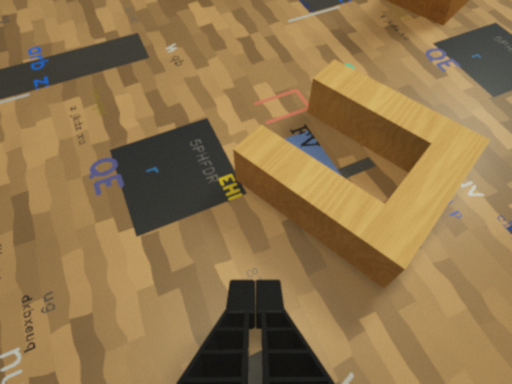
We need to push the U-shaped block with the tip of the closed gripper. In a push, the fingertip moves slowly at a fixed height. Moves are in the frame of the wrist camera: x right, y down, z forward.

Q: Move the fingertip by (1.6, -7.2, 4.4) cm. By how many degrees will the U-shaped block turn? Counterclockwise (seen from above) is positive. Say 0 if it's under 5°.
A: -28

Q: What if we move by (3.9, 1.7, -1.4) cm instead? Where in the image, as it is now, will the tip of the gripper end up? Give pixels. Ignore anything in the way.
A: (355, 340)

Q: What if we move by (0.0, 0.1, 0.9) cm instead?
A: (255, 284)

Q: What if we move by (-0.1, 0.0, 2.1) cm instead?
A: (253, 275)
